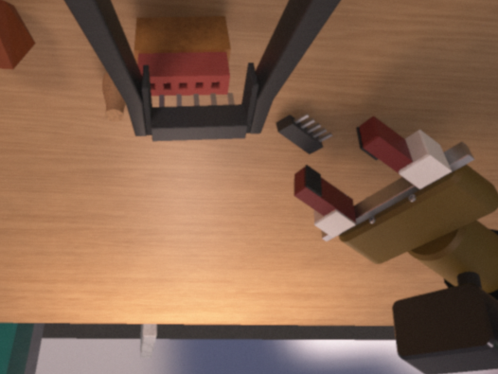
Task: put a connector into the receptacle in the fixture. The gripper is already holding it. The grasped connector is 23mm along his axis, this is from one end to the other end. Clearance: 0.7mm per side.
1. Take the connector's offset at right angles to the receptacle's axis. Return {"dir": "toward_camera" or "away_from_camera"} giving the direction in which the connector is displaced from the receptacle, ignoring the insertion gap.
{"dir": "toward_camera"}
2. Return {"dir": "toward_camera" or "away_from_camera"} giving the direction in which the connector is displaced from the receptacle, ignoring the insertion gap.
{"dir": "toward_camera"}
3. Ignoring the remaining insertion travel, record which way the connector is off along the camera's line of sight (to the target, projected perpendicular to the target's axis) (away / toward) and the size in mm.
Toward, 4.1 mm
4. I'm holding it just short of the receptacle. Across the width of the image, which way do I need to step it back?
To the left.
